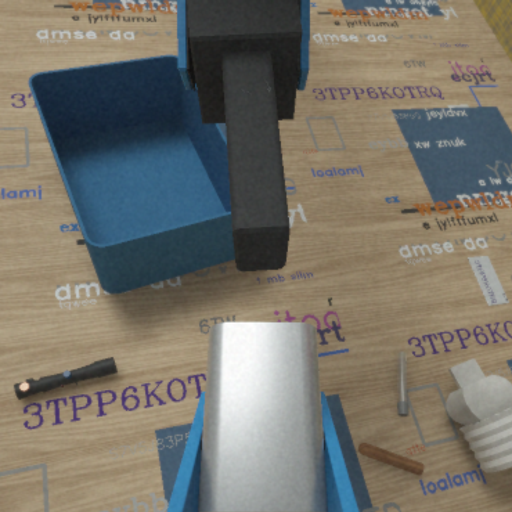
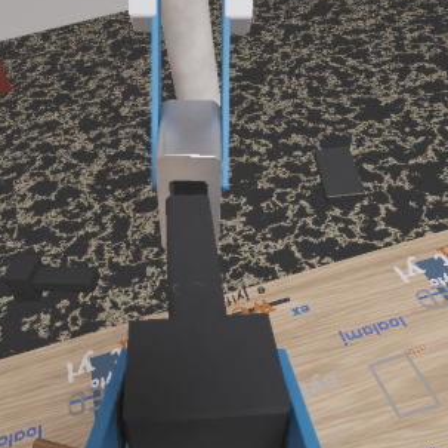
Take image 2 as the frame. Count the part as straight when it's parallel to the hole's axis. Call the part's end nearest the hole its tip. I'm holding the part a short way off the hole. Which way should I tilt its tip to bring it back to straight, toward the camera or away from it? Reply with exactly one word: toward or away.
toward
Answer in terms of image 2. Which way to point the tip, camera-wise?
Toward the camera.
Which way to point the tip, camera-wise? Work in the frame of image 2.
Toward the camera.
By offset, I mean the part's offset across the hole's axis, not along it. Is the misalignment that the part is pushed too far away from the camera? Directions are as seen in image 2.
No
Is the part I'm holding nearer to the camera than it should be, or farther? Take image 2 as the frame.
It's nearer than it should be.
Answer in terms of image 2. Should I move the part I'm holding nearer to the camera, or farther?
I should move it farther.
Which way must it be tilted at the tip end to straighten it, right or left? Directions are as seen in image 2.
right
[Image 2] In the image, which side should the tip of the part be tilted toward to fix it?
Right
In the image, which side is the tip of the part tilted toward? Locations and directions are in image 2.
Left
